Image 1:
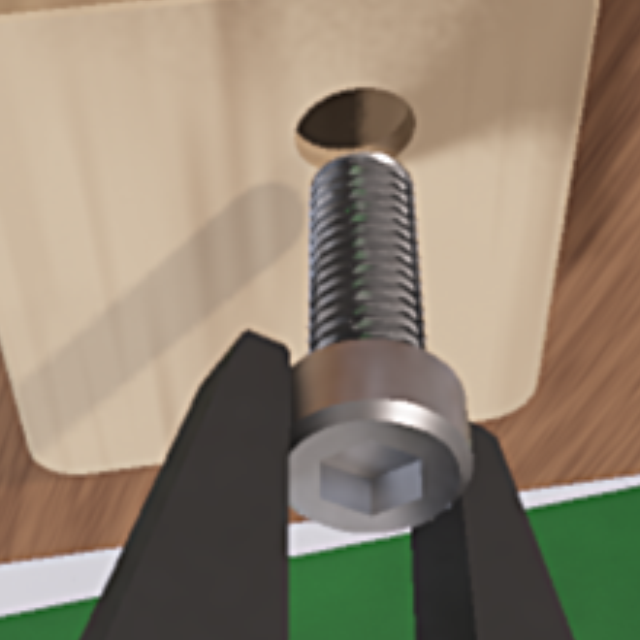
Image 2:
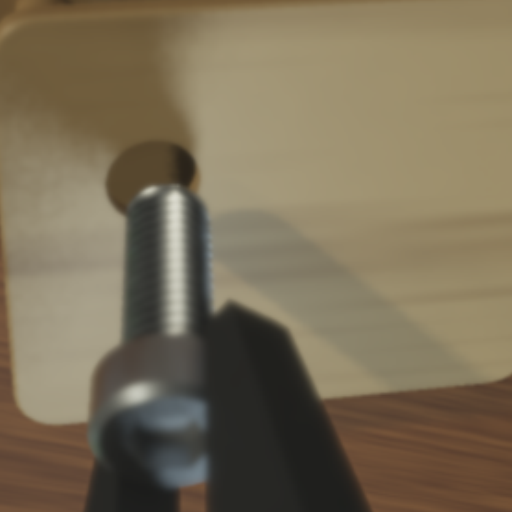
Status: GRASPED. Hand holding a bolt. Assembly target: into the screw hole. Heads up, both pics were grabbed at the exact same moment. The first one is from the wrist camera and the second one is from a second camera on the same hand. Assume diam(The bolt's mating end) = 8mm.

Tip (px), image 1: (361, 189)
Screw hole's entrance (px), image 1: (355, 131)
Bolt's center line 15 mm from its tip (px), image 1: (366, 335)
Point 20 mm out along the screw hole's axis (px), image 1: (403, 343)
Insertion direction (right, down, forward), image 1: [-0.15, -0.72, 0.67]
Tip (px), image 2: (167, 214)
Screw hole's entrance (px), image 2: (153, 182)
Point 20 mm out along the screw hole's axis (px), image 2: (185, 303)
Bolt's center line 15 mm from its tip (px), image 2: (167, 330)
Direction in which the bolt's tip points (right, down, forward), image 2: [-0.01, -0.63, 0.78]
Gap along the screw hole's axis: 0.0054 m
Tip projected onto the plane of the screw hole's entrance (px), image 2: (159, 185)
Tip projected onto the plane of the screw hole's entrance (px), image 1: (350, 137)
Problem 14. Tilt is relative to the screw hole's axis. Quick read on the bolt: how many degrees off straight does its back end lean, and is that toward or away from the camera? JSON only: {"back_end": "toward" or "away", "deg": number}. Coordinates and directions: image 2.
{"back_end": "away", "deg": 6}
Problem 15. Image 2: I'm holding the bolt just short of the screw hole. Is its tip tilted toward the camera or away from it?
Toward the camera.
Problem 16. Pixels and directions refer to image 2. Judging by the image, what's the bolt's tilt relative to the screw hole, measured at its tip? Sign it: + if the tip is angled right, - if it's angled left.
10°
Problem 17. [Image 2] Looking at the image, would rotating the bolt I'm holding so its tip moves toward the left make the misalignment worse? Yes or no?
No
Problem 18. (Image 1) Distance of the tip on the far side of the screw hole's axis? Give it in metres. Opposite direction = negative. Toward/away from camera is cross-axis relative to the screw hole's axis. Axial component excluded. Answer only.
0.0006
